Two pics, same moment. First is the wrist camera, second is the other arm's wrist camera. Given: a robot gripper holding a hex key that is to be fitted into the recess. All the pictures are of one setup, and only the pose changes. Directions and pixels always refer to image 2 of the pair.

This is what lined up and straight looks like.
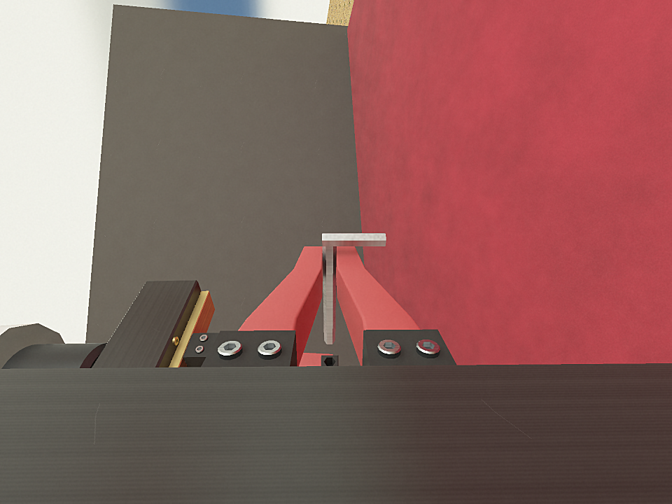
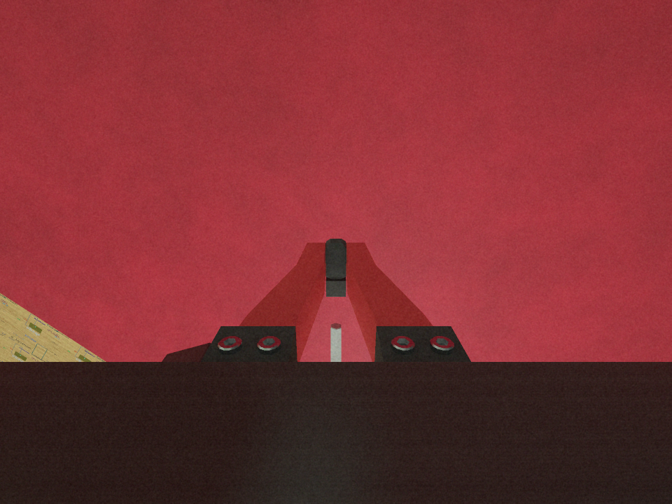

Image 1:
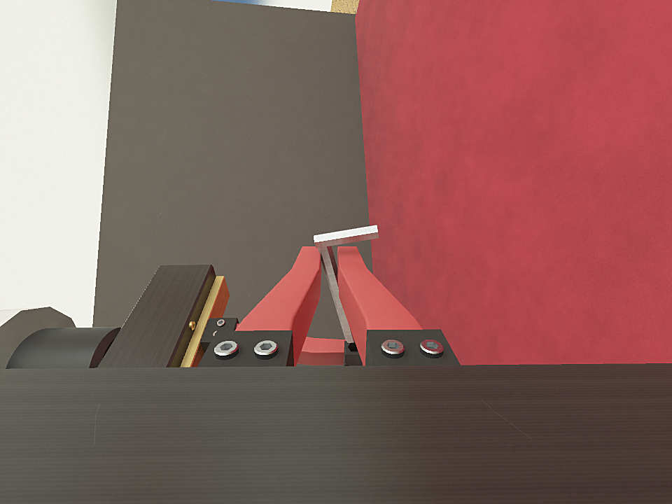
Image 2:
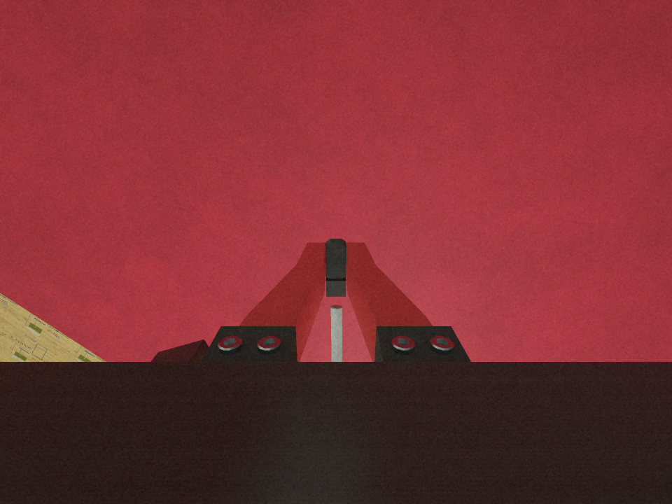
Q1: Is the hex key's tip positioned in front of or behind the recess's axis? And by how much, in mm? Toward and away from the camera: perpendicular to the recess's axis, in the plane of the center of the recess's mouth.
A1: 1.7 mm in front
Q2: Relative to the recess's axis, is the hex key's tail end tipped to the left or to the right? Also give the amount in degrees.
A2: 1 degree right
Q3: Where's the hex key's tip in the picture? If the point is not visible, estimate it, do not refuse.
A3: (336, 306)
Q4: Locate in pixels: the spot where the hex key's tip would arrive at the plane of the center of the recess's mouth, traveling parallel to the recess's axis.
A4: (336, 293)
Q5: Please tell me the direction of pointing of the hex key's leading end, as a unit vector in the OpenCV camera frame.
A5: [-0.01, -0.99, -0.16]

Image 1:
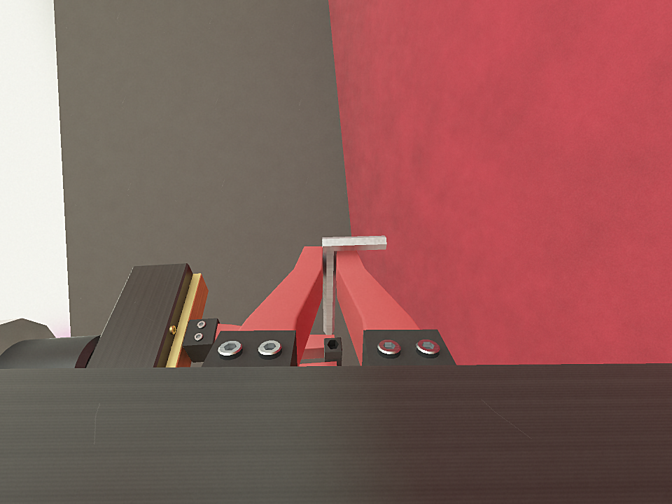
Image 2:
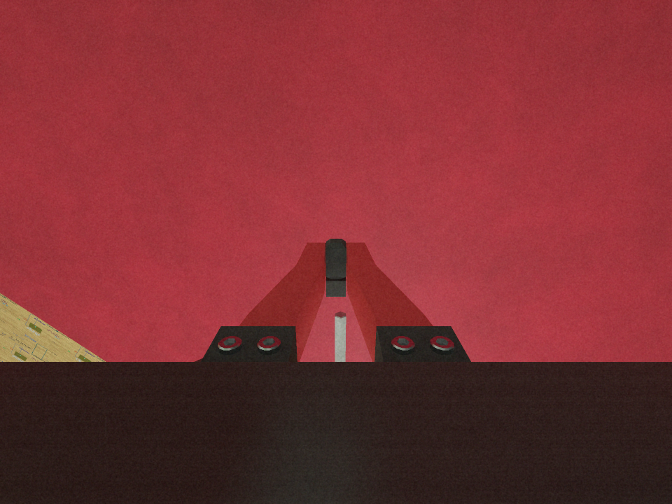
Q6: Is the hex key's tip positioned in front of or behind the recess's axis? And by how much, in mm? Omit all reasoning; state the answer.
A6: 2.1 mm in front
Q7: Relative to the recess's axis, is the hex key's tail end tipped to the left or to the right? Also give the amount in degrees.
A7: 0 degrees
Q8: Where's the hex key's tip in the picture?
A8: (340, 314)
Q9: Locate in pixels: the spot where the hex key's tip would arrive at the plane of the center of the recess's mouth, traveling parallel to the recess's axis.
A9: (340, 294)
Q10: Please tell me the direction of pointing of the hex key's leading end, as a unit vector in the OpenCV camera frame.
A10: [0.00, -0.93, -0.37]

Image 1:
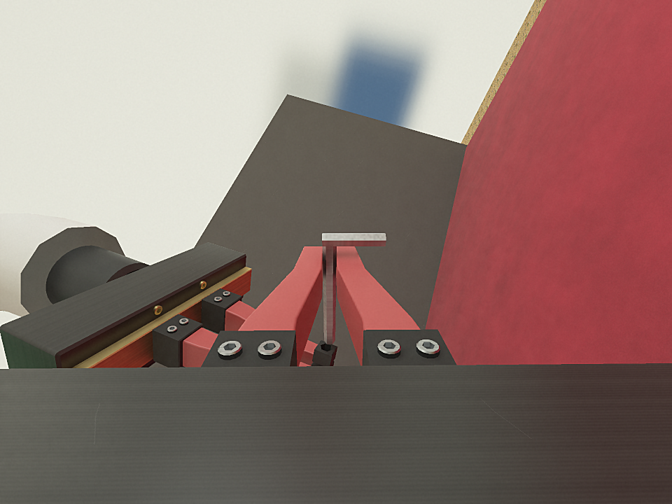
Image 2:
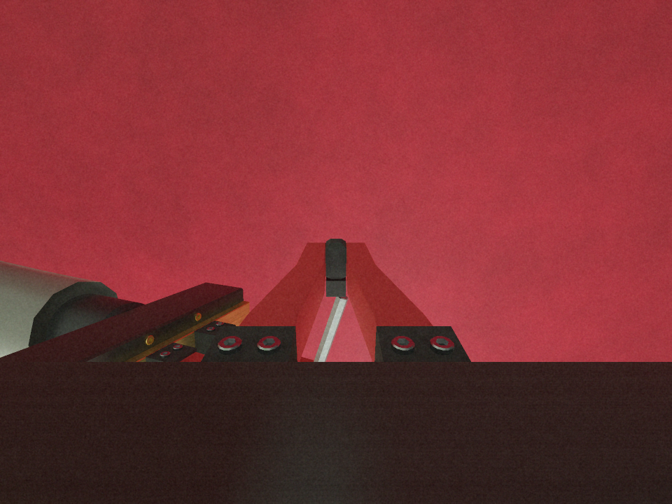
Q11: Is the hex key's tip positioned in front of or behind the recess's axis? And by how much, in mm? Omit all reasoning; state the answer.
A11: 0.3 mm behind
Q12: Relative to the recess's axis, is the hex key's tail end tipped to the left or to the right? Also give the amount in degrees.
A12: 17 degrees left
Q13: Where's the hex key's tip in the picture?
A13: (342, 296)
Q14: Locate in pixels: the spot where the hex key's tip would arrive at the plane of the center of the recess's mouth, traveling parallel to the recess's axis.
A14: (342, 291)
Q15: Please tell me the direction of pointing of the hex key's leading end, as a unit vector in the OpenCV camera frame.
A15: [0.30, -0.91, -0.29]

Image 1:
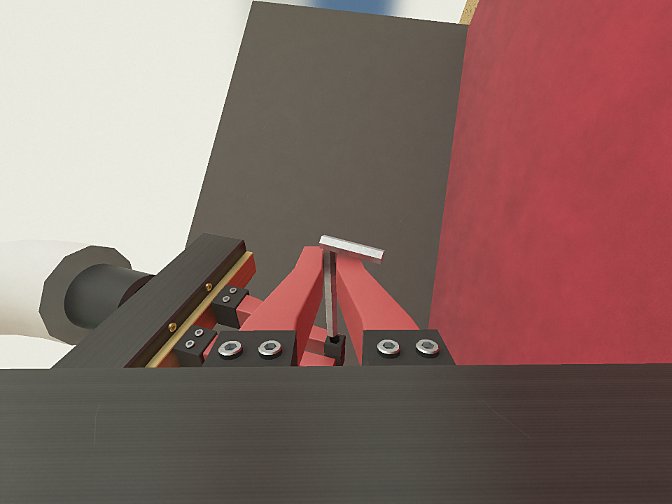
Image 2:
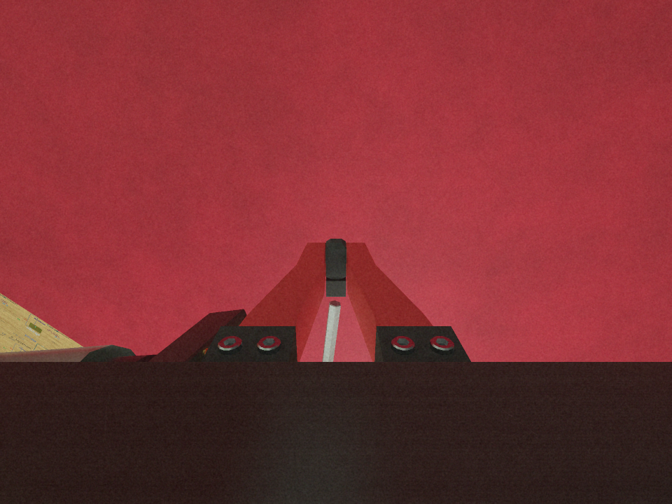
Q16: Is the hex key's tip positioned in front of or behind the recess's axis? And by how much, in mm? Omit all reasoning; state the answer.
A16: 1.4 mm in front
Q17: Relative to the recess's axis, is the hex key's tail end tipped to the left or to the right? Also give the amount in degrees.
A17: 6 degrees left
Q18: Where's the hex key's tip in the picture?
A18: (335, 303)
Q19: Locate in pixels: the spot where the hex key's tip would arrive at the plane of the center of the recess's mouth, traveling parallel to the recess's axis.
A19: (335, 293)
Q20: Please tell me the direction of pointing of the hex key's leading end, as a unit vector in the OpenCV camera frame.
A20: [0.11, -0.92, -0.37]
